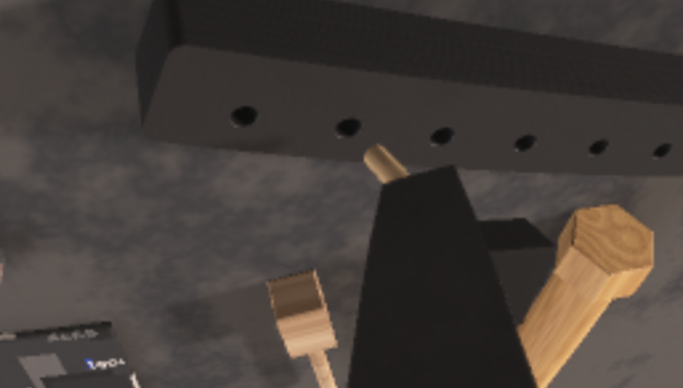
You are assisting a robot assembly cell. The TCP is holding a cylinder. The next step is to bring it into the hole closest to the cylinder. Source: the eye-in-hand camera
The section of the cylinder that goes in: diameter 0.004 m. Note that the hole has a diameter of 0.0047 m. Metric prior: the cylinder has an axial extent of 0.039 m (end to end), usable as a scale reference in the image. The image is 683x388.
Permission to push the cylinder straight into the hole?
No. Tilt the cylinder's back end 15° left and 13° away from the camera, pivoting on its tip. Shift the cylinder 2.7 mm left. Then guide it straight in.
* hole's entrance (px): [348, 128]
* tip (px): [375, 155]
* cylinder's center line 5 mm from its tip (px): [388, 170]
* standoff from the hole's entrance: 7.6 mm
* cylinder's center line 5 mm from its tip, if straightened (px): [383, 178]
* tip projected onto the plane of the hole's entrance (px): [363, 123]
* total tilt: 19°
